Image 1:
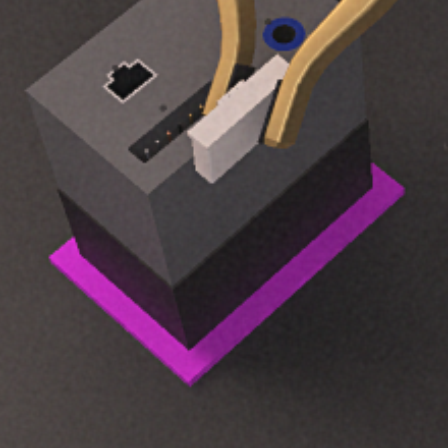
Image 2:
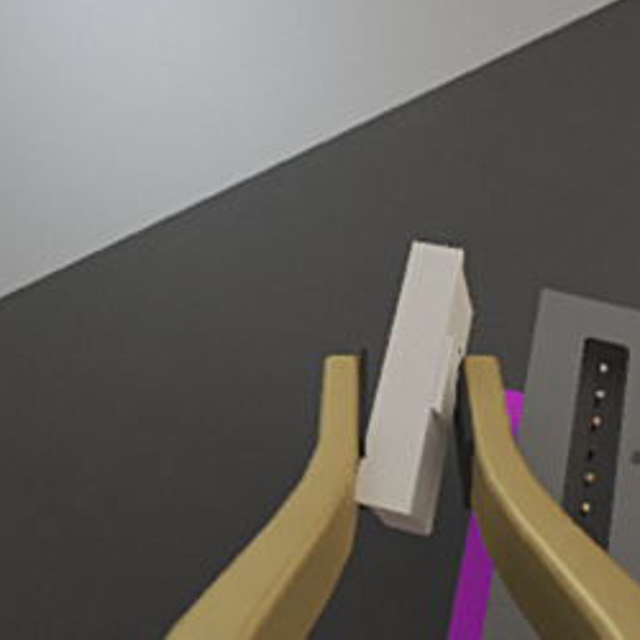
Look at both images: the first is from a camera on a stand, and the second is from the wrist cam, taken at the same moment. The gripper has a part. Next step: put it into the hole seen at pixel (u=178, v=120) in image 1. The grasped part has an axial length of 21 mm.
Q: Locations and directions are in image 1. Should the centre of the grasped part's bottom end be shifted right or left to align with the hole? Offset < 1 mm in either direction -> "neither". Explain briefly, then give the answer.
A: Leading end at [245, 140], hole at [178, 120]
Gap along the axis ≈ 10.9 mm
Pushed straight in, it lands at [248, 161]
Its miss has a component of 60.5 px right
Scale that way ≈ 3.55 px/mm
Offset = 60.5 / 3.55 = 17.0 mm
Final answer: left
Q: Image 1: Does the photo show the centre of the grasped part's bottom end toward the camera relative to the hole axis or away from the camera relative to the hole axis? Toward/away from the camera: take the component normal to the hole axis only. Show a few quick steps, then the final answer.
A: Image 1: leading end at [245, 140], hole at [178, 120]
Image 2: leading end at [431, 410], hole at [594, 446]
Let g be the gap along the axis, d the offset away from image 1's camera, and s the offset to the right in image 1
s ≈ 17.0 mm
In image 1 it looks -9.0 mm out along the axis: 0.58 g + 0.82 d - 0.02 s = -9.0
In image 2 it looks -22.6 mm across the axis (right is positive): 0.95 d - 0.31 s = -22.6
Solving: g = 10.9 mm, d = -18.2 mm
Final answer: toward
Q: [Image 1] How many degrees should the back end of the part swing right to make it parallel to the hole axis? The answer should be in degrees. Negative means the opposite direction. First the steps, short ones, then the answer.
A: Leading end at [245, 140]
20 mm back along its center line: [242, 102]
If it were straight, that would be at [237, 98]
The difference has a component of 4.1 px right
At about 3.77 px/mm, that's 4.1 / 3.77 = 1.1 mm
Its back end leans asin(1.1 / 20) = 3° that way, so its leading end points left
Final answer: -3
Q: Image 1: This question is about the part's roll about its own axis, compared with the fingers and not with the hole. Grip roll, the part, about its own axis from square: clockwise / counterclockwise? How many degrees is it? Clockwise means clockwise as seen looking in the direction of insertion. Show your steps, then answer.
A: Across its leading end, its midline runs from [203, 177] to [285, 104]
Square in the fingers, that would run from [215, 185] to [273, 96]
So it's rolled about 15° clockwise
Final answer: clockwise, 15 deg
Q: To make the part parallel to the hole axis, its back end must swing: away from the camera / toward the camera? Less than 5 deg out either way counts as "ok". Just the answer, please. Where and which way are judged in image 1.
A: ok
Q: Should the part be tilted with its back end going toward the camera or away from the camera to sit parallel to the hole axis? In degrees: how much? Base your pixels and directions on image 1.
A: away, 4 deg
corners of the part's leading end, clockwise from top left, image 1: [194, 169], [277, 97], [294, 111], [212, 184]
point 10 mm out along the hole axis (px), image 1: [174, 100]
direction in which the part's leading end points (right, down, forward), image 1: [-0.08, 0.45, 0.89]
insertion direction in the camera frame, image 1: [-0.01, 0.50, 0.87]
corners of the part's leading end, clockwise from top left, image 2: [432, 301], [473, 309], [429, 537], [383, 524]
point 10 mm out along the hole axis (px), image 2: [601, 430]
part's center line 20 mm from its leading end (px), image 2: [412, 367]
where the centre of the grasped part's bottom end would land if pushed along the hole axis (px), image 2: [433, 428]
